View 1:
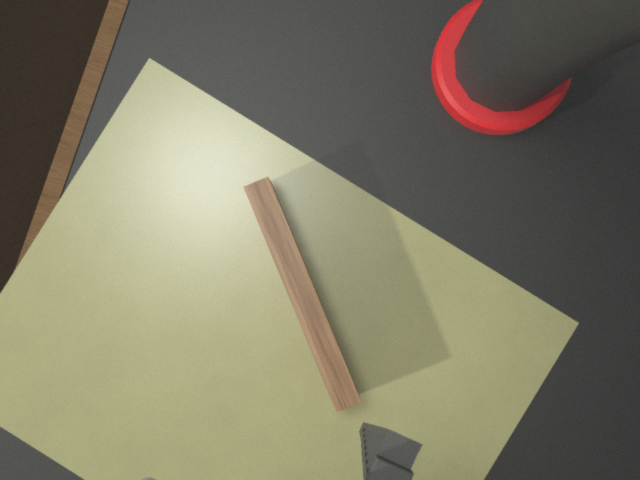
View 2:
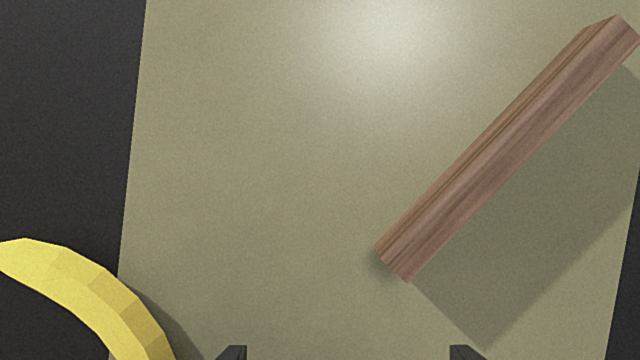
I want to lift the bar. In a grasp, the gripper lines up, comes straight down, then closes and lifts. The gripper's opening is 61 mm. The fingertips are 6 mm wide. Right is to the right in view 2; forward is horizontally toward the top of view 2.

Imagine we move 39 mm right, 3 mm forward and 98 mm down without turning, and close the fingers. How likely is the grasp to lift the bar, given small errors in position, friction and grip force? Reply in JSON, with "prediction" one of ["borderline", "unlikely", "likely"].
{"prediction": "unlikely"}
